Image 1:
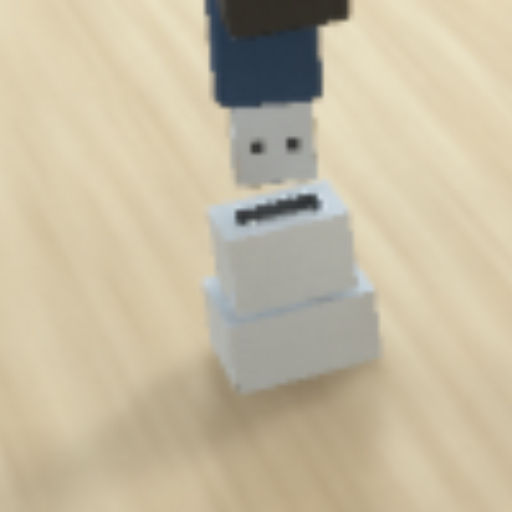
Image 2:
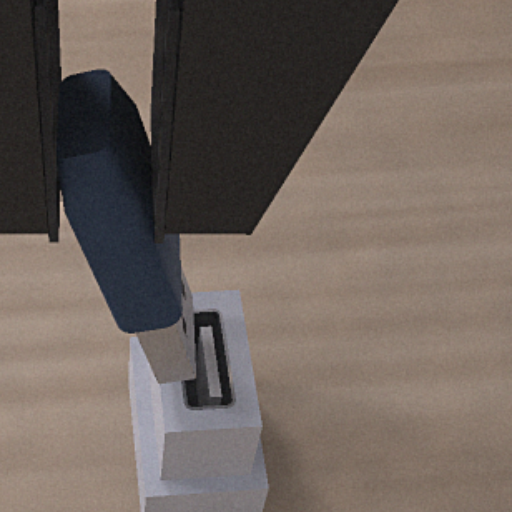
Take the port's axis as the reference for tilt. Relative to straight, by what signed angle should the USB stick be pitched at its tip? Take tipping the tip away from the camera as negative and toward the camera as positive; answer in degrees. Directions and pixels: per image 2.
-3°
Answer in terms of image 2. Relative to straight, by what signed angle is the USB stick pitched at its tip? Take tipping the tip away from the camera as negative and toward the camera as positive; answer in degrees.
+3°
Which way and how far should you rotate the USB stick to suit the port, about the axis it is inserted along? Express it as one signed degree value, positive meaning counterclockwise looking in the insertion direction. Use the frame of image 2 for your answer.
+4°
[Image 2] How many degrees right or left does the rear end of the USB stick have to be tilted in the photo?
17° right.
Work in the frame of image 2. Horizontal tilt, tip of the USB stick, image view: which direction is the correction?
Left
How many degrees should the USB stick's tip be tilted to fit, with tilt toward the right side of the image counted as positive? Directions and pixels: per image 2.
-17°
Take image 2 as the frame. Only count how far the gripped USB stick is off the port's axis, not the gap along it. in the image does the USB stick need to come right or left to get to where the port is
right
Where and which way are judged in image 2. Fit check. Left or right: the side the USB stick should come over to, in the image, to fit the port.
Right
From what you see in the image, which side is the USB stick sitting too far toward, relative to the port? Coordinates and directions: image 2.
The left
